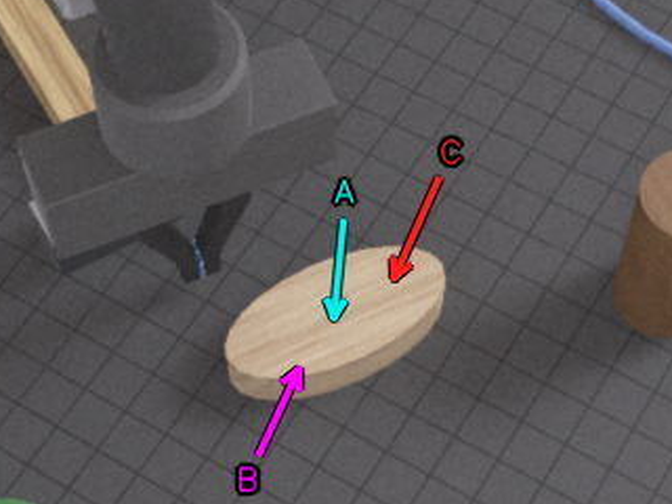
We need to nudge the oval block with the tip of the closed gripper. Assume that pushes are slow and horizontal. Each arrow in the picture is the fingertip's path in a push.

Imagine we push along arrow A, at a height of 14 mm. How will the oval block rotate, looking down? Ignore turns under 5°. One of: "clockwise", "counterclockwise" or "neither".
neither
